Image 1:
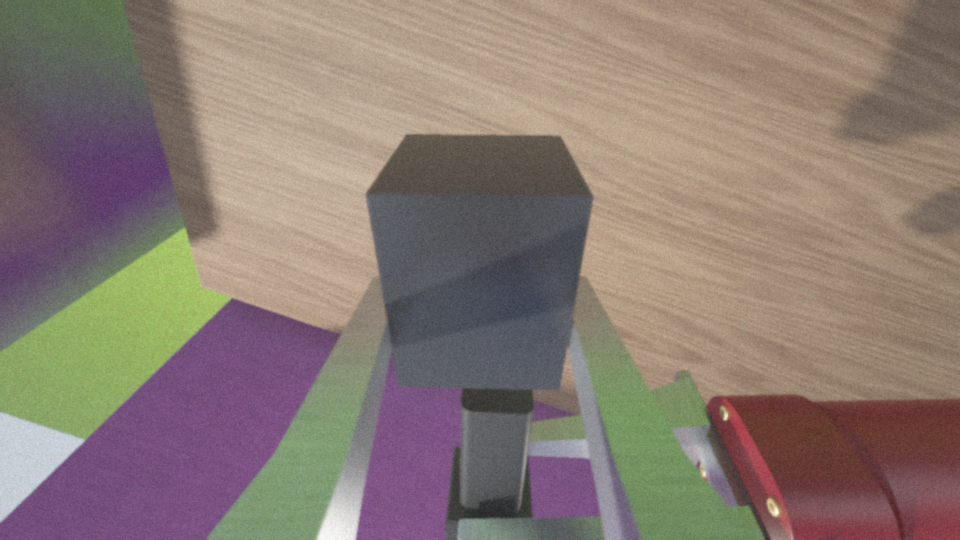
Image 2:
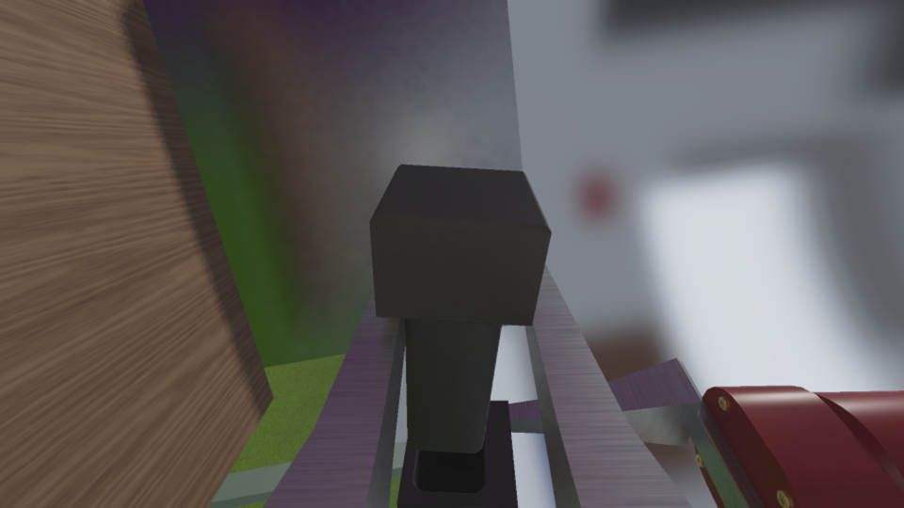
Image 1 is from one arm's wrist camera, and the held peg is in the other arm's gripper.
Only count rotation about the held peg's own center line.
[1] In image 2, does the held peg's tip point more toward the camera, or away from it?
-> Away
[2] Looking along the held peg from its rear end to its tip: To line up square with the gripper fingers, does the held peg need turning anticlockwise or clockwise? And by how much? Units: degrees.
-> 1° anticlockwise
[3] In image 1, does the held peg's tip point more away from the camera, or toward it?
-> Toward
